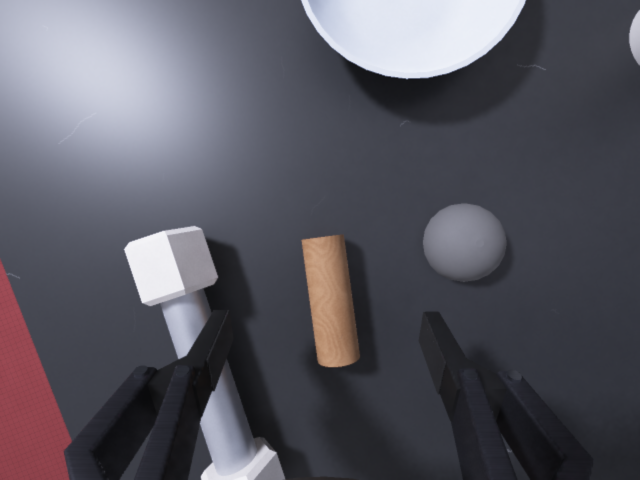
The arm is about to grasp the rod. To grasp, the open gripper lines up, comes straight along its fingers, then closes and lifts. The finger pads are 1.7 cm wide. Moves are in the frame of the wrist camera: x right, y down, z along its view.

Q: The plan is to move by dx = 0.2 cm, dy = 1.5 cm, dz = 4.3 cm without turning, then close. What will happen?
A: It's held firmly, and lifts cleanly.
